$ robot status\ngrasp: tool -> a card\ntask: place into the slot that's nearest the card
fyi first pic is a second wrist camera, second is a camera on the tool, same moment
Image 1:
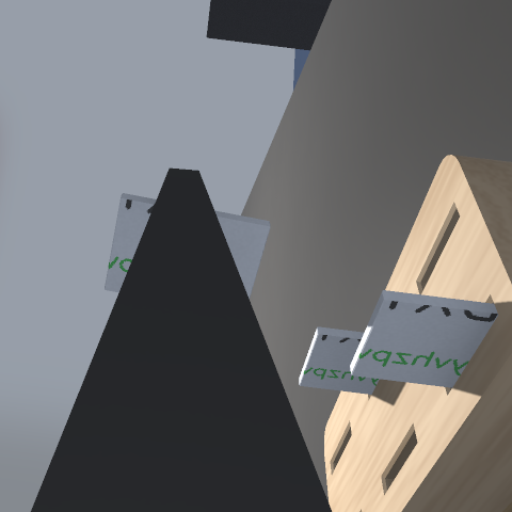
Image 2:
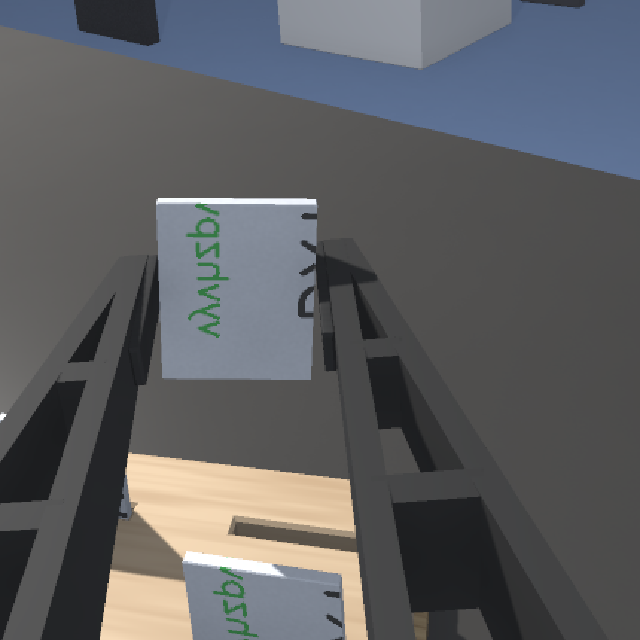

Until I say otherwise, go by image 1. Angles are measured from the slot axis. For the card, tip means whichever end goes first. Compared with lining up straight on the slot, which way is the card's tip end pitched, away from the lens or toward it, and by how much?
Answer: Away from the lens, 4°
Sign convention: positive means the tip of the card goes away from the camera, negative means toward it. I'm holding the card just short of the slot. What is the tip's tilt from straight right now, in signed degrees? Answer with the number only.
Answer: 4
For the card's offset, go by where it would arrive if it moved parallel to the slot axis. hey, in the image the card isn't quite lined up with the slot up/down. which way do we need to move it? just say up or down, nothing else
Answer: up
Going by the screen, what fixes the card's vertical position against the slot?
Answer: Bring it higher
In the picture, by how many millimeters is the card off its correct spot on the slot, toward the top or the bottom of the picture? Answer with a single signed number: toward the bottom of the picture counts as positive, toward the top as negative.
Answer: +8.6 mm
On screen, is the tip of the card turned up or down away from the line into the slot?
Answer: down
